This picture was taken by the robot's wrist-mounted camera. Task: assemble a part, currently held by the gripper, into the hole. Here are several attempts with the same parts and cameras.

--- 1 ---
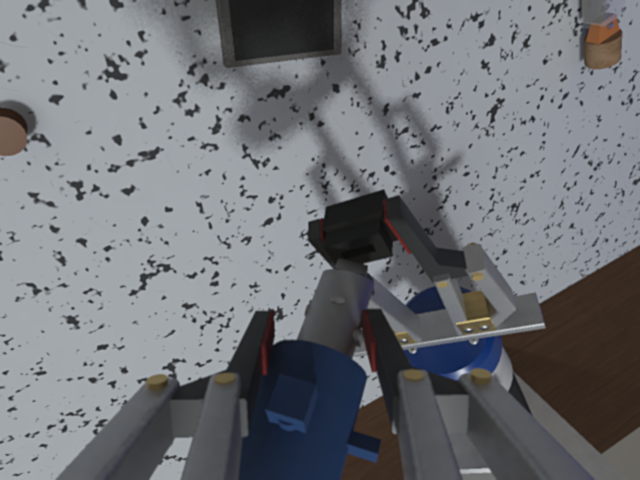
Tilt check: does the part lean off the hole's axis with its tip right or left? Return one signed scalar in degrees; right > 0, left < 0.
10.0
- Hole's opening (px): (357, 252)
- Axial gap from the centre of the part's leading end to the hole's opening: 3.7 mm

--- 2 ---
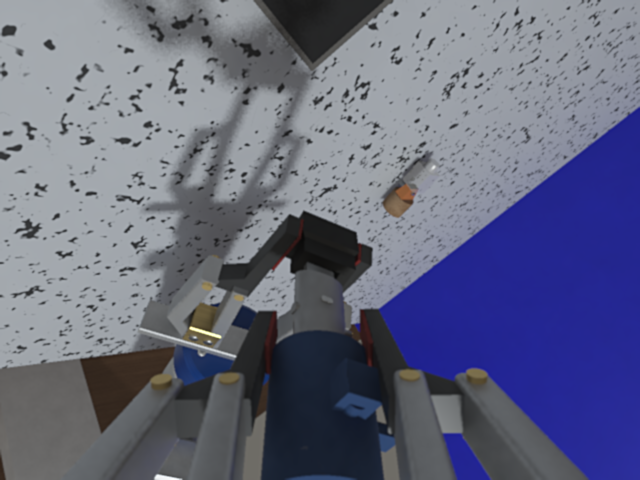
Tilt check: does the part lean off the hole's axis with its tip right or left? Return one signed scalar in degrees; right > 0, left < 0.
0.0
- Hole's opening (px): (322, 271)
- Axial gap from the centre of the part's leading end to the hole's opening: 2.2 mm

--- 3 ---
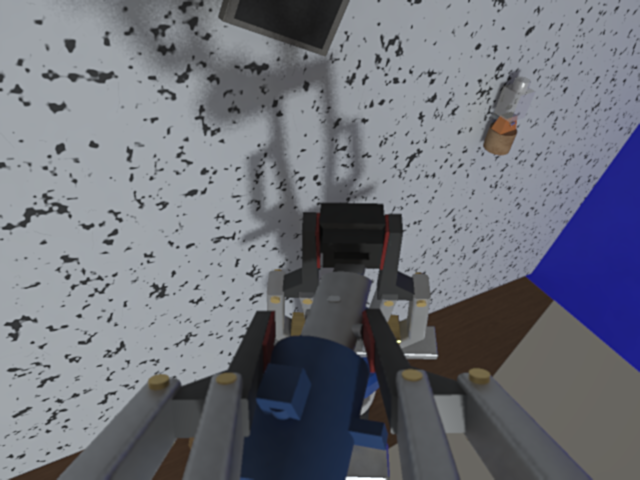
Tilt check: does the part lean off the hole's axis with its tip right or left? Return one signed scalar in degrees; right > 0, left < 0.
13.6
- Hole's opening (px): (351, 256)
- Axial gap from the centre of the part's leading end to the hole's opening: 3.5 mm

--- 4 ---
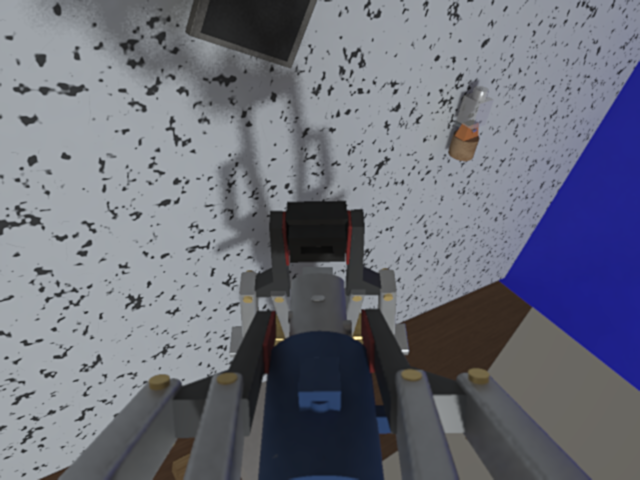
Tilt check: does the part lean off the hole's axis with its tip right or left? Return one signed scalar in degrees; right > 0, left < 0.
0.0
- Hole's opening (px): (317, 250)
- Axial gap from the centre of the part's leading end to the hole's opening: 10.7 mm

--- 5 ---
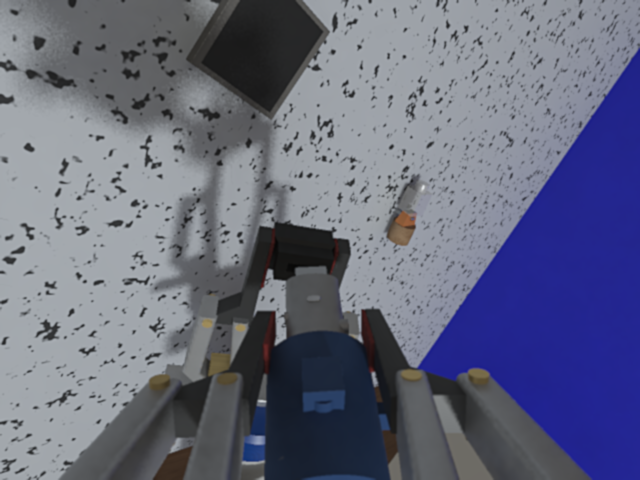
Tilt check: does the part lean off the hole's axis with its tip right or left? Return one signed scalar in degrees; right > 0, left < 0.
3.1
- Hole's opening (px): (303, 269)
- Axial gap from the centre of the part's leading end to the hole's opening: 6.9 mm

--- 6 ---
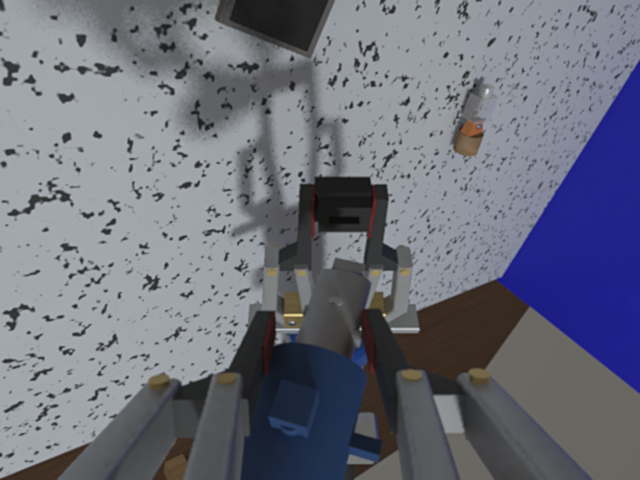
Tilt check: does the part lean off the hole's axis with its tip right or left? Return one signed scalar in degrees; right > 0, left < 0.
18.5
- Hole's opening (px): (344, 220)
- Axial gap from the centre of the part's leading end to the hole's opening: 30.0 mm

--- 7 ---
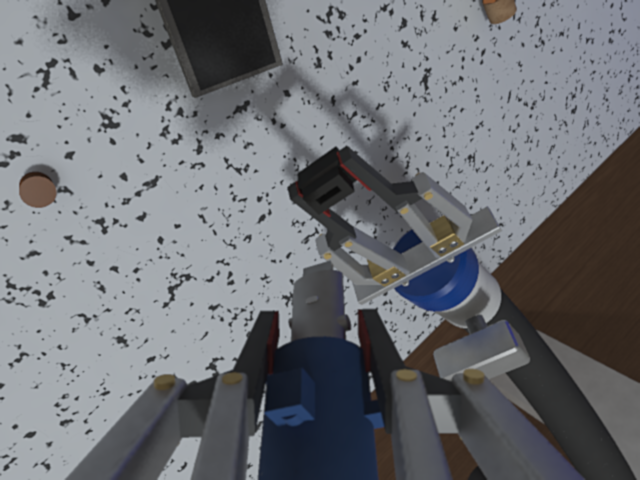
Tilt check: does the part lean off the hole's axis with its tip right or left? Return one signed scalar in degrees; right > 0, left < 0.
2.7
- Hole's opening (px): (328, 195)
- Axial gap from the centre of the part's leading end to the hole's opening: 57.8 mm

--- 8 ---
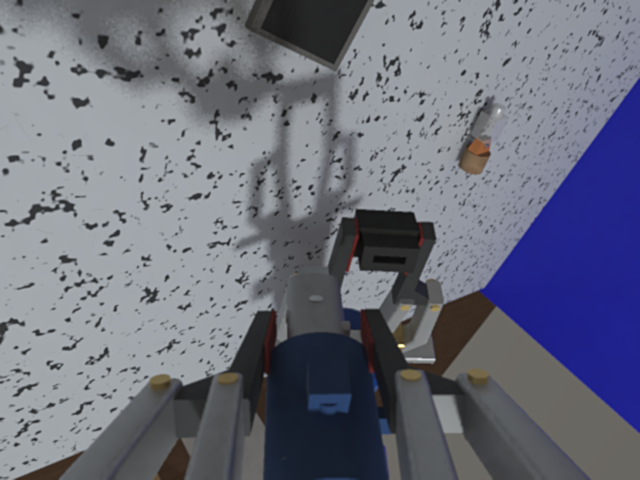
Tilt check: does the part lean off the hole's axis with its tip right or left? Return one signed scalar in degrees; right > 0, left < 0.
-1.2
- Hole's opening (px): (389, 260)
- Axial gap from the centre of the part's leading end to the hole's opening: 7.9 mm
